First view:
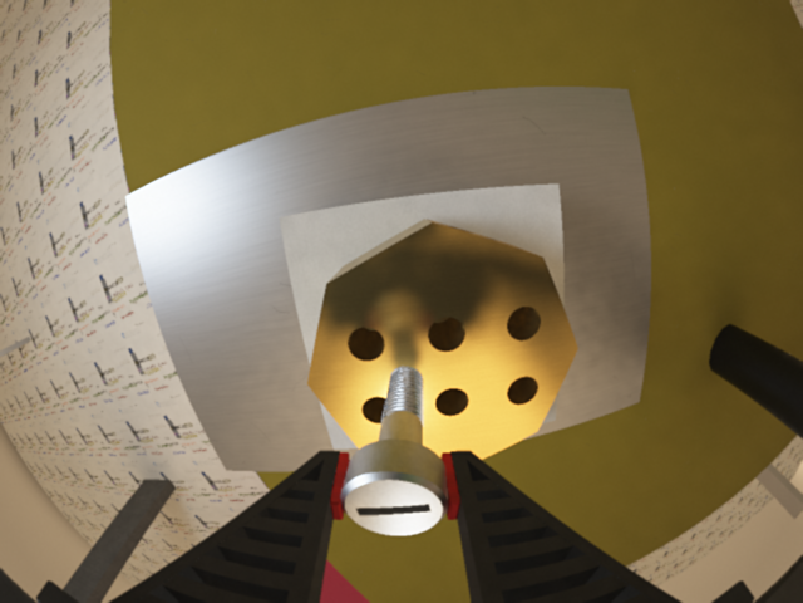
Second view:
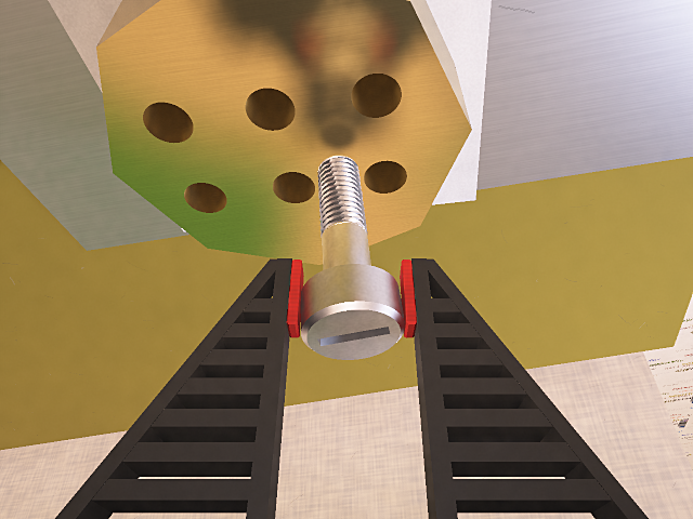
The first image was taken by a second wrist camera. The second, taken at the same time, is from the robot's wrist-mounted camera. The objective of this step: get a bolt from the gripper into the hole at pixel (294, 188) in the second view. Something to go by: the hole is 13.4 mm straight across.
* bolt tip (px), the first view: (406, 379)
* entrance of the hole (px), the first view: (446, 334)
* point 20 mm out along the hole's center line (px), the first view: (455, 360)
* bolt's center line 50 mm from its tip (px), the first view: (395, 492)
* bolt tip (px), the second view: (338, 170)
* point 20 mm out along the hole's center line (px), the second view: (290, 235)
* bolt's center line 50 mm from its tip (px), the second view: (351, 316)
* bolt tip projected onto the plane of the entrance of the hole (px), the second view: (338, 153)
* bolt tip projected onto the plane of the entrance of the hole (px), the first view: (406, 369)
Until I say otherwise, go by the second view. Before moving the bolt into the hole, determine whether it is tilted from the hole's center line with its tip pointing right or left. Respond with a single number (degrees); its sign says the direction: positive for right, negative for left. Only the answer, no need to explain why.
-3
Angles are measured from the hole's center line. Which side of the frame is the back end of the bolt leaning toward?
Right
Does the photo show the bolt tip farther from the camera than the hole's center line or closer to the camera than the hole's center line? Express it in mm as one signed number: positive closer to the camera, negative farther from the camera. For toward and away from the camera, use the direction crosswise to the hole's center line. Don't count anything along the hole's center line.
15
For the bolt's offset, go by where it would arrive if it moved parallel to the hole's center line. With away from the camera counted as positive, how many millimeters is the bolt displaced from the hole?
-15 mm
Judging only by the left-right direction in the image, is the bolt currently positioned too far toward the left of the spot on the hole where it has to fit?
No
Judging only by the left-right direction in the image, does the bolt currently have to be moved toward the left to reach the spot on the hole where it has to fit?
Yes
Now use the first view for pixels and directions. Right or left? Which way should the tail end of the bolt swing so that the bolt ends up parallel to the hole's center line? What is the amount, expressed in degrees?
right, 4 degrees
